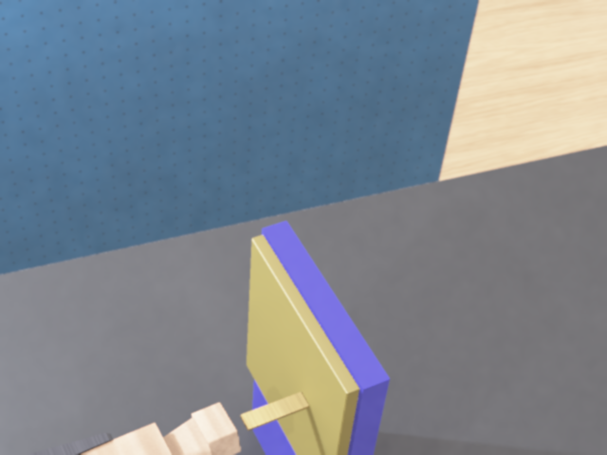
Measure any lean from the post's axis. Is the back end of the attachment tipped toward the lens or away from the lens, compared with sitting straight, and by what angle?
Away from the lens, 3°

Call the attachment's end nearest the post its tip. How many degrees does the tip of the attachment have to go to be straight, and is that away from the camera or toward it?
3°, away from the camera

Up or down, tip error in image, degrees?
Up 2°

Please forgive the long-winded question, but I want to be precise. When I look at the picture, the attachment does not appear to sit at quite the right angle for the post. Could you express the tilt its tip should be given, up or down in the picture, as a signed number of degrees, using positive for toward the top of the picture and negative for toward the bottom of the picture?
-2°

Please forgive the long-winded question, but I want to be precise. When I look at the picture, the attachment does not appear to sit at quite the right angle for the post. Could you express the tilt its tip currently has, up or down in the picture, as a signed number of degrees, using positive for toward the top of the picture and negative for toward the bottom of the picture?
+2°

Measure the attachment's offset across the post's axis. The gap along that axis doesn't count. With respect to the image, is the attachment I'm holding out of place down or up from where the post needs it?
up
